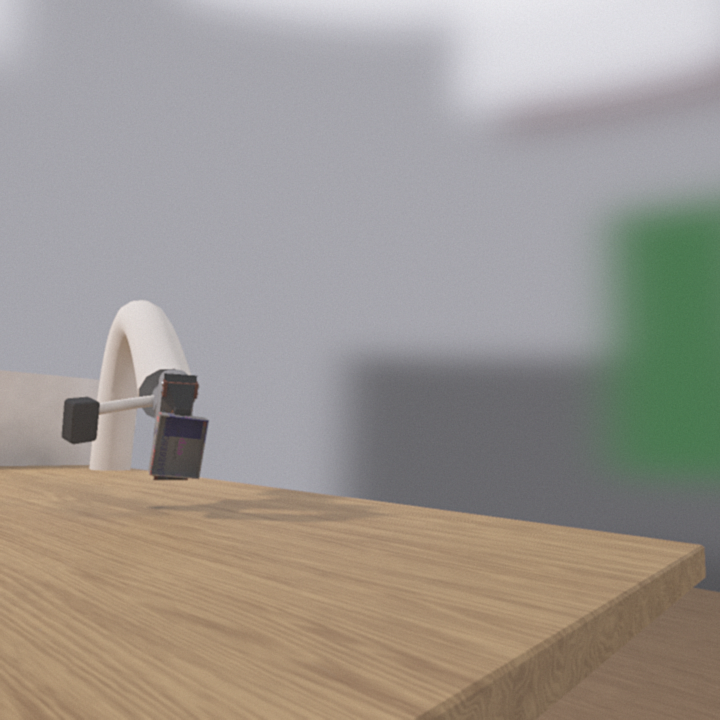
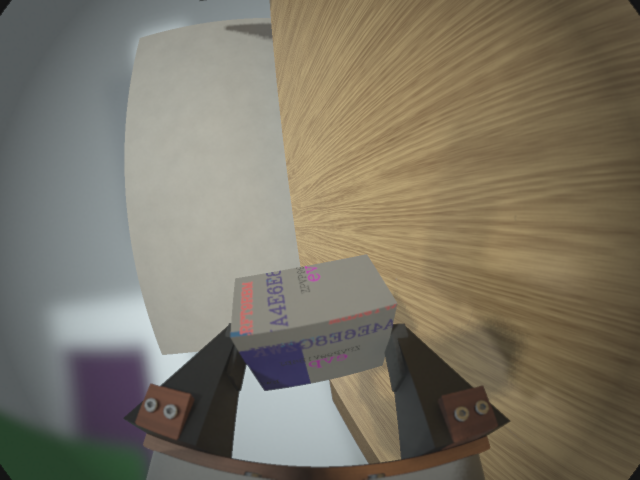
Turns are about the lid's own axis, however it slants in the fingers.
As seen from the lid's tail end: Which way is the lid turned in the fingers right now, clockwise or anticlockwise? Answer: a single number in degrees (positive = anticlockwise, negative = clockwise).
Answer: 4
